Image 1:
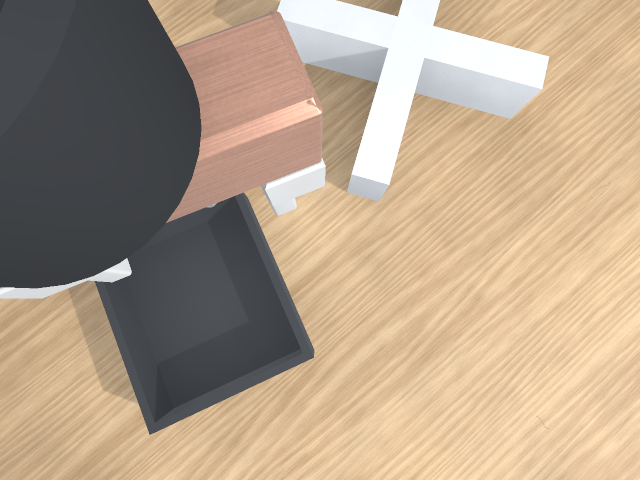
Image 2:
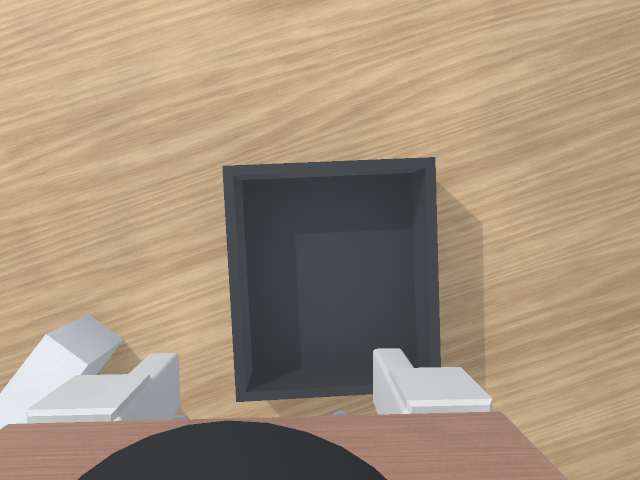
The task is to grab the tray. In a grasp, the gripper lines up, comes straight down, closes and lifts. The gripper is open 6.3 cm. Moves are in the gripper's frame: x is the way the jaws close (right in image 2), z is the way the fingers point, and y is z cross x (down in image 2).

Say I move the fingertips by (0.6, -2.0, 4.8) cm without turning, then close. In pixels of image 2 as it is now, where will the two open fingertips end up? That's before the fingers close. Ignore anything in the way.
(224, 292) and (368, 290)

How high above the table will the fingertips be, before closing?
0.9 cm

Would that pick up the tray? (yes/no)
yes
